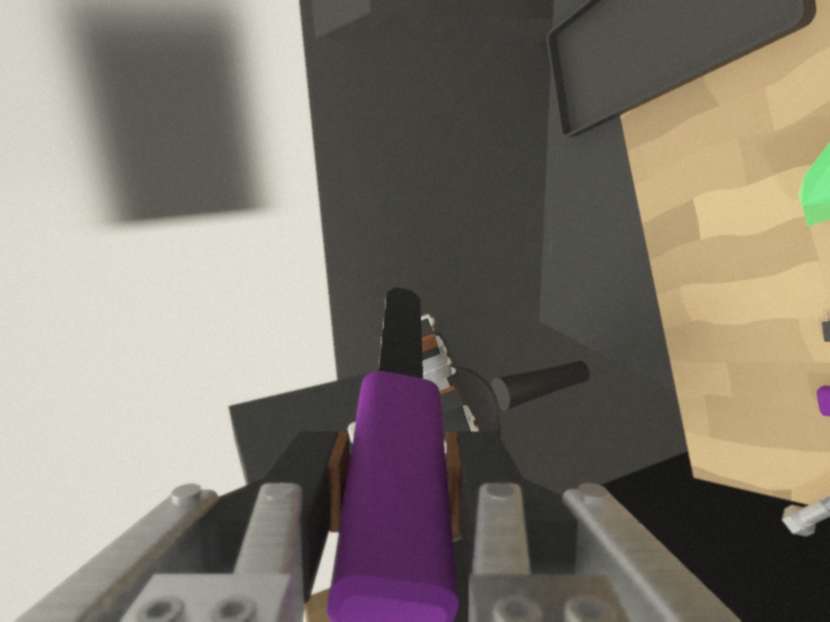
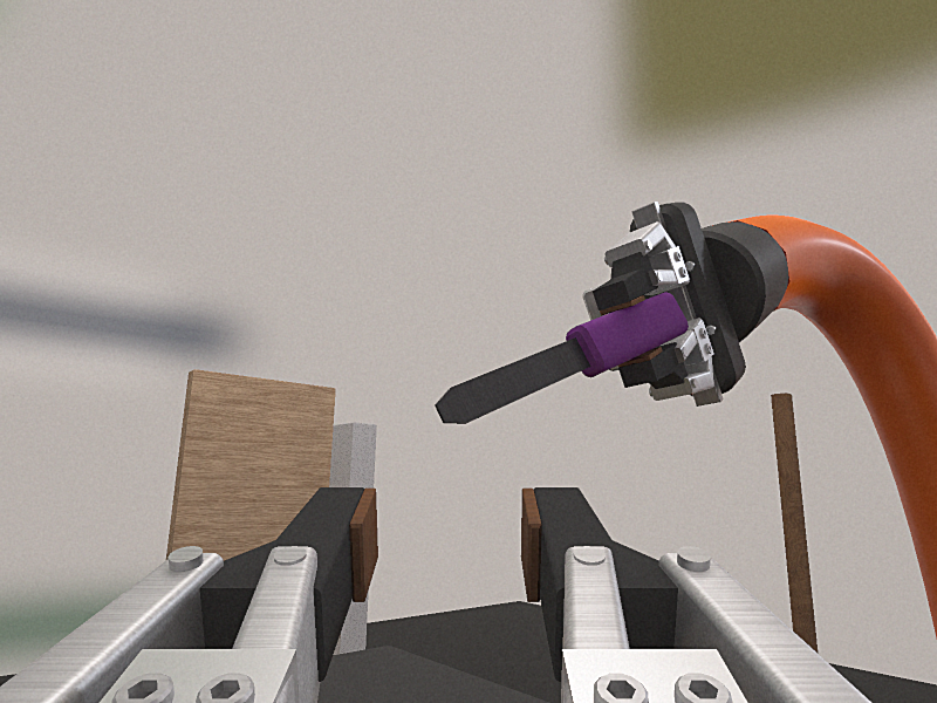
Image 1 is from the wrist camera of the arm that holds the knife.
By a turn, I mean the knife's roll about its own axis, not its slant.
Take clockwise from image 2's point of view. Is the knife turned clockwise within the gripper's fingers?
No
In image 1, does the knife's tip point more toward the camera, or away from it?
Away
